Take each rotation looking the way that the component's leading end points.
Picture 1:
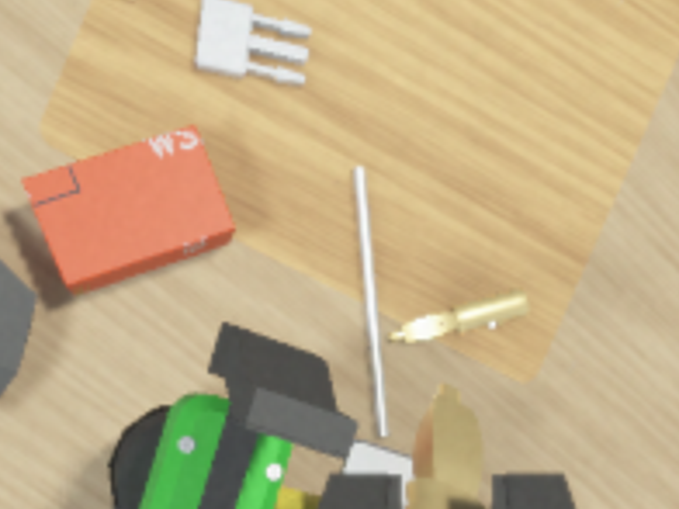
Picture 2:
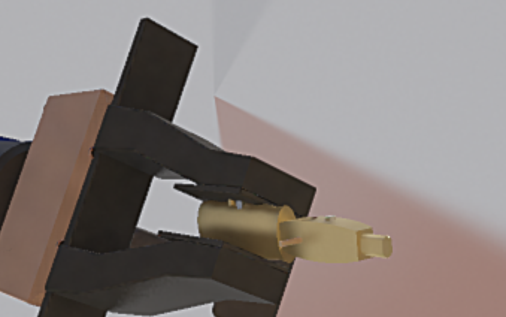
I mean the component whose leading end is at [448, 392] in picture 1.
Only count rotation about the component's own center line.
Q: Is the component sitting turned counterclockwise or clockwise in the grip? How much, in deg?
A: 29° clockwise
